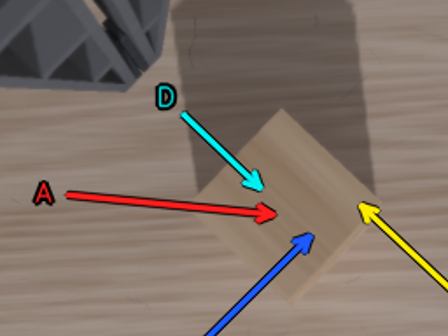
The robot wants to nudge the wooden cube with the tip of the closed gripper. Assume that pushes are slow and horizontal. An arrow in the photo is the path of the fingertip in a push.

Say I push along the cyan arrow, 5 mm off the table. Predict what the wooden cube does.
It slides along with almost no turn.
